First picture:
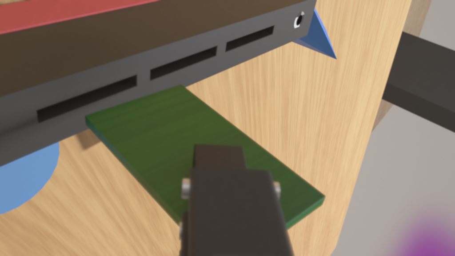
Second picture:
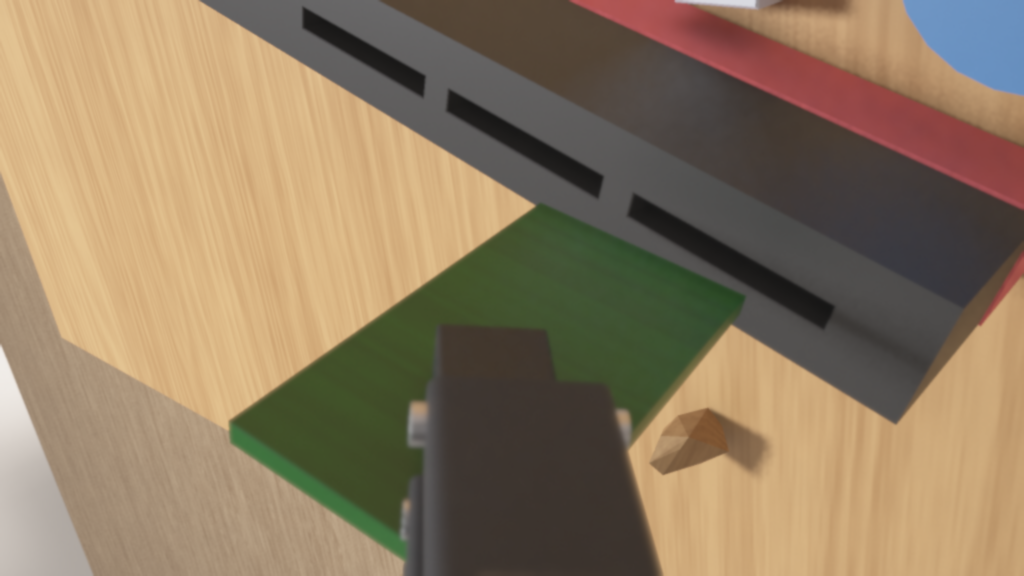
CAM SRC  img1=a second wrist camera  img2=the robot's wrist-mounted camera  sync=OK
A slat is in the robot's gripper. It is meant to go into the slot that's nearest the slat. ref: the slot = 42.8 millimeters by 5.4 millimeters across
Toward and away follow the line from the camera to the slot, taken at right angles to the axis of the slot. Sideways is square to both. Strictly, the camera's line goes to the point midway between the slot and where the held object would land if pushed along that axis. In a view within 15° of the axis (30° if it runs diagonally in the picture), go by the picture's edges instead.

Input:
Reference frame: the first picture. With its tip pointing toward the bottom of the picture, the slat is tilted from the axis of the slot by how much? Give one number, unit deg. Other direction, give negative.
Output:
-6.3
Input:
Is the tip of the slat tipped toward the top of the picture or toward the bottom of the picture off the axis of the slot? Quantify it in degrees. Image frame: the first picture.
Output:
6.3 deg up
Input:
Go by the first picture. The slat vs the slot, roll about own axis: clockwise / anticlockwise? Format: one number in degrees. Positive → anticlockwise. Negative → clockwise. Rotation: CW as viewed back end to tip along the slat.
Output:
1.7
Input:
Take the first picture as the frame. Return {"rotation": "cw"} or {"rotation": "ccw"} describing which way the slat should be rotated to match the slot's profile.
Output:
{"rotation": "cw"}
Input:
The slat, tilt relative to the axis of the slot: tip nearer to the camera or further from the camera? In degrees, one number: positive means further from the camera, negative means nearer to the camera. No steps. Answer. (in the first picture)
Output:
5.0
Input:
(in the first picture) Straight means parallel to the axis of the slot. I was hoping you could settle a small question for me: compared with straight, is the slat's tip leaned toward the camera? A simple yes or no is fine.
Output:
No
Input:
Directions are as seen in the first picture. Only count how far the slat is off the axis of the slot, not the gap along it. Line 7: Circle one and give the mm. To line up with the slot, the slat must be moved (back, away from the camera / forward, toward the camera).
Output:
Forward, toward the camera, 7 mm
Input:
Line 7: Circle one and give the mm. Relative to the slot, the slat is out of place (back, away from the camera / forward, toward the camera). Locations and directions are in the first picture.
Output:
Back, away from the camera, 7 mm
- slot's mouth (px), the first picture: (92, 97)
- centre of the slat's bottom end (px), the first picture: (136, 102)
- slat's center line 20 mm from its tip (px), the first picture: (166, 130)
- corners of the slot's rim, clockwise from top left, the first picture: (36, 110), (136, 74), (136, 86), (38, 123)
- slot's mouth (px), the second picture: (723, 258)
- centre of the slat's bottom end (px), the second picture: (636, 255)
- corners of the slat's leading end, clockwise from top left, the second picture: (541, 201), (746, 295), (740, 313), (538, 219)
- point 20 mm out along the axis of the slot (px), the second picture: (662, 301)
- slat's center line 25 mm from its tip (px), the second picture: (564, 320)
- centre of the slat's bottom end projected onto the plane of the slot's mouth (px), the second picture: (675, 231)
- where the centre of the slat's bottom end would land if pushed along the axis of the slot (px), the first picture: (115, 88)
